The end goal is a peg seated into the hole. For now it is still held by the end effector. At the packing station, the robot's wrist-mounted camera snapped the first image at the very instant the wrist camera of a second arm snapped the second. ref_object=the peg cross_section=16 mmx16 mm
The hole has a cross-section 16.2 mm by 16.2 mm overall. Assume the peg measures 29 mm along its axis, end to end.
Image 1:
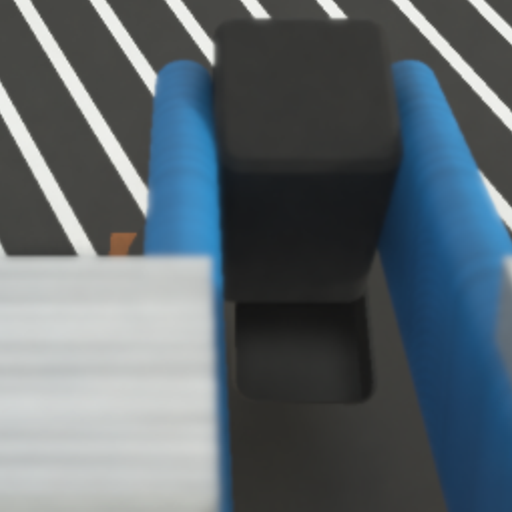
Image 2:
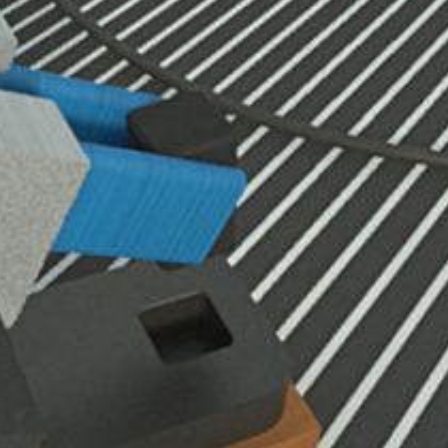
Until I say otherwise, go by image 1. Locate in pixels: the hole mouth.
(302, 331)
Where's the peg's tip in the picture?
(284, 232)
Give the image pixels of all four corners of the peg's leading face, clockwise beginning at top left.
(217, 172), (345, 172), (358, 297), (219, 297)
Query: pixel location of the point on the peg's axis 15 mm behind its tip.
(294, 163)
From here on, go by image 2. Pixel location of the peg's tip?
(184, 237)
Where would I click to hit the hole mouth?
(185, 326)
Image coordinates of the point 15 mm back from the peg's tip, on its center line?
(182, 180)
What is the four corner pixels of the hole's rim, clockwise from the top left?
(136, 310), (204, 289), (236, 342), (165, 366)
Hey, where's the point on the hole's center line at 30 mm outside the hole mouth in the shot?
(188, 223)
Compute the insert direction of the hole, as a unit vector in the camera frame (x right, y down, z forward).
[0.03, 0.72, 0.69]
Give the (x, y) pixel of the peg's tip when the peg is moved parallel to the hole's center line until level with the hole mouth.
(182, 314)
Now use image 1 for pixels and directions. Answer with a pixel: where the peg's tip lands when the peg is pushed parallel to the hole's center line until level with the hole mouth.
(274, 324)
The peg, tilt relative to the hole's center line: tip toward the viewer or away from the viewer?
away
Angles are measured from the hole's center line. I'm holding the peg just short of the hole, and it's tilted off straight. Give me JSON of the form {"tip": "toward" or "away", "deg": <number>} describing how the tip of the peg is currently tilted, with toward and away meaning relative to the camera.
{"tip": "away", "deg": 2}
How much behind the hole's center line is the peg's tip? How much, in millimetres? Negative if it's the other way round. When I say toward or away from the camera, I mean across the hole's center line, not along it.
0
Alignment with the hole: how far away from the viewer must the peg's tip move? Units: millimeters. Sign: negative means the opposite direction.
0
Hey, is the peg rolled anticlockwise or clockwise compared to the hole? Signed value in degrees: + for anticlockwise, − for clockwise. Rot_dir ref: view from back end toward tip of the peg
+1
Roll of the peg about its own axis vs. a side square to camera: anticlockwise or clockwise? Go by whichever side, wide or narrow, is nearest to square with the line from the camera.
anticlockwise
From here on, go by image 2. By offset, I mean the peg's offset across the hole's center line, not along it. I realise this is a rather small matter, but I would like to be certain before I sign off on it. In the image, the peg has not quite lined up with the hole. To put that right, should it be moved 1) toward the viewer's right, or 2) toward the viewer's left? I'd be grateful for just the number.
1
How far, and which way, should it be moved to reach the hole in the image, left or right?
1 mm right
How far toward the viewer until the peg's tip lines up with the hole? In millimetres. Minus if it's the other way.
+3
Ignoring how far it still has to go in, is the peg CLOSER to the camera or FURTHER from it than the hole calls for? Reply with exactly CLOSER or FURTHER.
FURTHER
